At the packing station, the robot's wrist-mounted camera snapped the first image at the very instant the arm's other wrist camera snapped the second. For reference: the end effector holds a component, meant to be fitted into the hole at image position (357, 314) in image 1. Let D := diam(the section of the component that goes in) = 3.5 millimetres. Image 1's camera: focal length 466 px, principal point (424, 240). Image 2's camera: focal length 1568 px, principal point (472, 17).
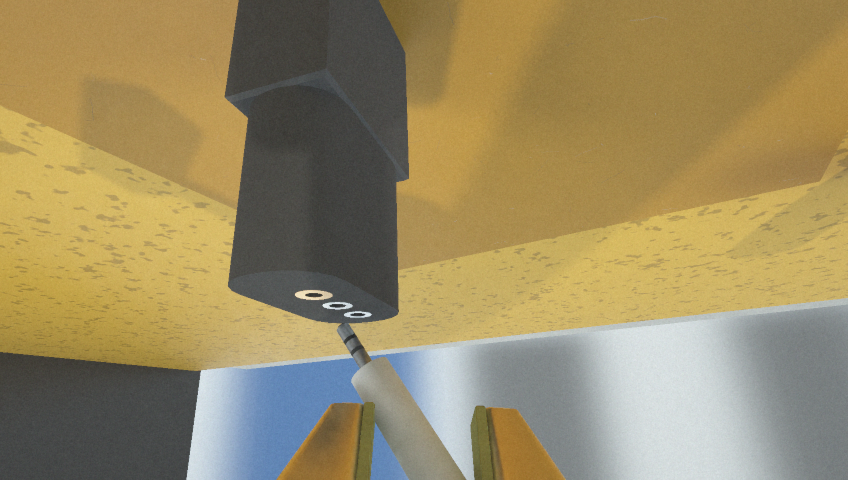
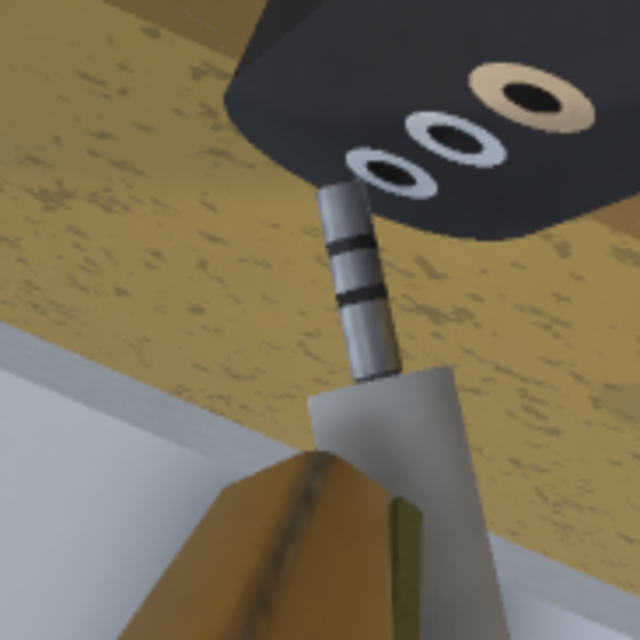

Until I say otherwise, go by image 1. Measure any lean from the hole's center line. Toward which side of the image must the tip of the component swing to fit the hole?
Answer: Right
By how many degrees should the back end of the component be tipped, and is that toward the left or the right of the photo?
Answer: 30°, toward the left.
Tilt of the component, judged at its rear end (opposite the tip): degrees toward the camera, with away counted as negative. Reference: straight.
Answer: 19°
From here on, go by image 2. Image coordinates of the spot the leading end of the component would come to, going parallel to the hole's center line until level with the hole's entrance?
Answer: (353, 145)
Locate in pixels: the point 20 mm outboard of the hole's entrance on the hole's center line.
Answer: (286, 438)
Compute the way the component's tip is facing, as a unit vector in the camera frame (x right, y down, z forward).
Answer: [-0.22, -0.94, 0.24]
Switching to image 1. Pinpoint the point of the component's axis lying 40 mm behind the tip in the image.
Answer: (431, 469)
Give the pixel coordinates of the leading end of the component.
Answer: (341, 326)
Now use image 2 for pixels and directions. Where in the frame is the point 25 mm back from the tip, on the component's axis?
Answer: (414, 549)
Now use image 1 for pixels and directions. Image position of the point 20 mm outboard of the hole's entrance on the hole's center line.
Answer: (356, 396)
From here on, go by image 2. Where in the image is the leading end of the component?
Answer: (338, 180)
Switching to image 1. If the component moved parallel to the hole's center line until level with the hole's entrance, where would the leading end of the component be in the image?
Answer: (342, 315)
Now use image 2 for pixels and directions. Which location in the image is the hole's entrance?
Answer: (391, 173)
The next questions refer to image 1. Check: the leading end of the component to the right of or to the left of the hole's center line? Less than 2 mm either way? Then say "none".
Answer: left
